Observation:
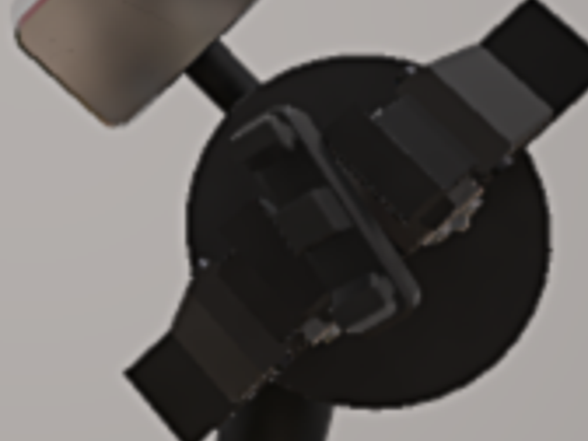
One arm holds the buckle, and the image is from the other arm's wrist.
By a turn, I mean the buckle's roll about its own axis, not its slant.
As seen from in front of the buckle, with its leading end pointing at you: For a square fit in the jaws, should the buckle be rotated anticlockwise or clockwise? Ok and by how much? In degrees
11.9° anticlockwise
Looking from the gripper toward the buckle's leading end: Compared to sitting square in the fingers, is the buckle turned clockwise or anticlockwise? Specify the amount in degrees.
11.9° anticlockwise
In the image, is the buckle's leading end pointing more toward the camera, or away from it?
toward
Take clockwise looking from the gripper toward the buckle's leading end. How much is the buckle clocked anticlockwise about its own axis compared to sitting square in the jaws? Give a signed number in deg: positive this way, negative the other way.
11.9
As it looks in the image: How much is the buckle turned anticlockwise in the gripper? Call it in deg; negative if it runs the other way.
-11.9
